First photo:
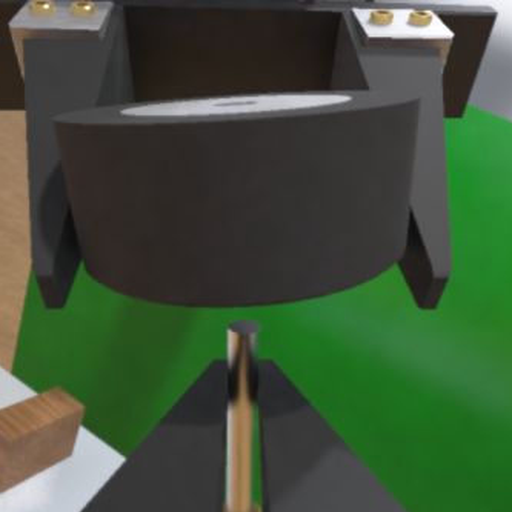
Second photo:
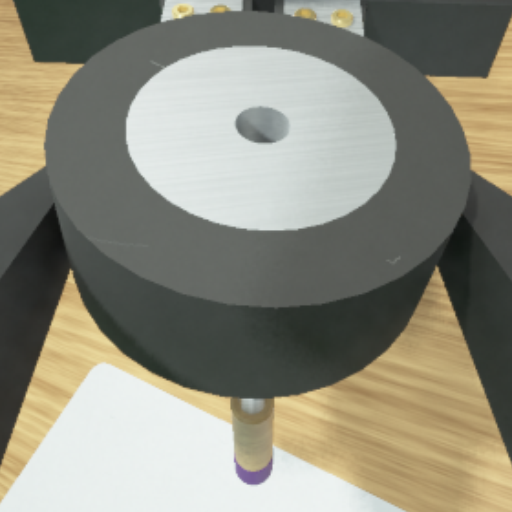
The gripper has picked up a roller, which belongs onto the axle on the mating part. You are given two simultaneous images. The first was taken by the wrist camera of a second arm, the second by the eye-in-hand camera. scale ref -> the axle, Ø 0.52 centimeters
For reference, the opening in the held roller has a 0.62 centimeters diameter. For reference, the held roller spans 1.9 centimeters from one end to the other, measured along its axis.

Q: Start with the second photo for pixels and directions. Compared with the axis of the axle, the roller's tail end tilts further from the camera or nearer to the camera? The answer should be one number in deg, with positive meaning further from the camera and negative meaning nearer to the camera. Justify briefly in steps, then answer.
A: Leading end at (251, 231)
10 mm back along its center line: (257, 180)
If it were straight, that would be at (251, 180)
The difference has a component of 0.1 px further from the camera
At about 6.03 px/mm, that's 0.1 / 6.03 = 0.0 mm
Its tail end leans asin(0.0 / 10) = 0° that way
=> 0
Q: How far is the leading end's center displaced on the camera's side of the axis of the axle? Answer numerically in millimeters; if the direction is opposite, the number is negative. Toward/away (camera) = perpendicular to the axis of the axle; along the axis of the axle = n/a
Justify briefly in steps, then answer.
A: The second photo: leading end at (251, 231), axle at (249, 286)
The first photo: leading end at (243, 246), axle at (244, 326)
Let g be the gap along the axis, d the offset away from the second photo's camera, and s the offset to the right in the second photo
s ≈ 0.4 mm
In the second photo it looks 7.2 mm out along the axis: 0.54 g + 0.84 d = 7.2
In the first photo it looks 12.0 mm out along the axis: 0.9 g - 0.43 d - 0.03 s = 12.0
Solving: g = 13.3 mm, d = 0.0 mm
=> 0.0
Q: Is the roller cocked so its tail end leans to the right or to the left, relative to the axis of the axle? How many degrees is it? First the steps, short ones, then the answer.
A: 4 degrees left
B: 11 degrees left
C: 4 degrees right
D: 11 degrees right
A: Leading end at (251, 231)
10 mm back along its center line: (257, 180)
If it were straight, that would be at (251, 180)
The difference has a component of 6.0 px to the right
At about 8.19 px/mm, that's 6.0 / 8.19 = 0.7 mm
Its tail end leans asin(0.7 / 10) = 4° that way, so its leading end points to the left
=> C
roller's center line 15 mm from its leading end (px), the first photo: (237, 138)
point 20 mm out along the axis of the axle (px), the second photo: (247, 198)
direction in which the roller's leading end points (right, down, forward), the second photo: [-0.09, 0.70, 0.71]
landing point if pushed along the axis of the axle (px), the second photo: (252, 286)
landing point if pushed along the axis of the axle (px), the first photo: (241, 326)
